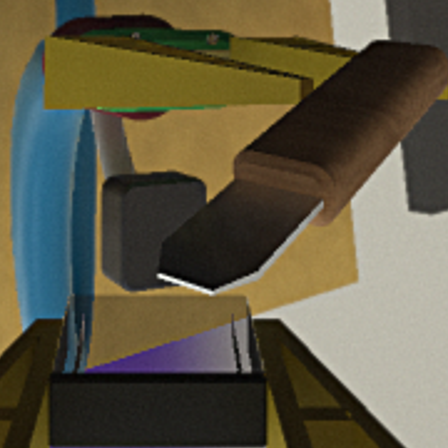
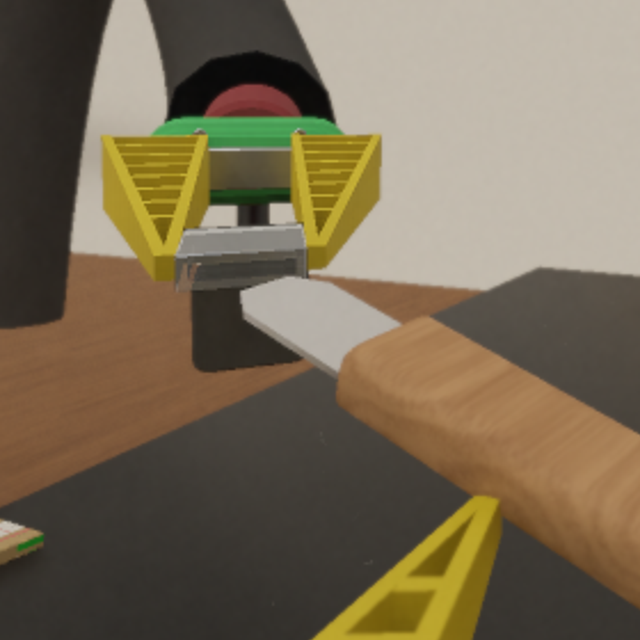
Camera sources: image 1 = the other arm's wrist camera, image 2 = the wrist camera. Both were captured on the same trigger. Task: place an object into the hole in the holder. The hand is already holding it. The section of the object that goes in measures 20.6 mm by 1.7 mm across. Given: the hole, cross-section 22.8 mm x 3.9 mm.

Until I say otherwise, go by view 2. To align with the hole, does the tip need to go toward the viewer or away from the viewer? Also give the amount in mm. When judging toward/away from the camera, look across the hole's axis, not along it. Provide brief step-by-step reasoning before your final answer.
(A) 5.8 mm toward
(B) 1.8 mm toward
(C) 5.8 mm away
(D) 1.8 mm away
Tip at (265, 285), hole at (243, 269)
Gap along the axis ≈ 17.8 mm
Pushed straight in, it lands at (265, 261)
Its miss has a component of 7.3 px toward the viewer
Scale that way ≈ 4.11 px/mm
Offset = 7.3 / 4.11 = 1.8 mm
Answer: D
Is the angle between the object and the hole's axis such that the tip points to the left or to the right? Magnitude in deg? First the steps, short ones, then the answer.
Tip at (265, 285)
50 mm back along its center line: (431, 387)
If it were straight, that would be at (265, 382)
The difference has a component of 174.3 px to the right
At about 6.06 px/mm, that's 174.3 / 6.06 = 28.8 mm
Its rear end leans asin(28.8 / 50) = 35° that way, so its tip points to the left
Answer: Left, 35°
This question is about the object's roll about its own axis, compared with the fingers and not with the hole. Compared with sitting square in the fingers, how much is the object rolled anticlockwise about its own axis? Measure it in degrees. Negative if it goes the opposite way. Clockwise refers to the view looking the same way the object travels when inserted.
-23
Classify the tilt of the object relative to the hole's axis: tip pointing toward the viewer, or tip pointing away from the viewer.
Toward
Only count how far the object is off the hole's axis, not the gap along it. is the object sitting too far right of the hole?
yes
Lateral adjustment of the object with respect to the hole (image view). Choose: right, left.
Left
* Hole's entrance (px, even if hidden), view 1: (157, 322)
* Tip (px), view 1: (184, 284)
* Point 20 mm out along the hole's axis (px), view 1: (157, 269)
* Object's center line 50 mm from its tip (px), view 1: (306, 163)
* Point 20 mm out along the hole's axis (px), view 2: (240, 297)
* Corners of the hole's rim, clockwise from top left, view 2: (187, 265), (296, 258), (296, 273), (187, 282)
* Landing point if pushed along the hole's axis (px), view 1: (188, 332)
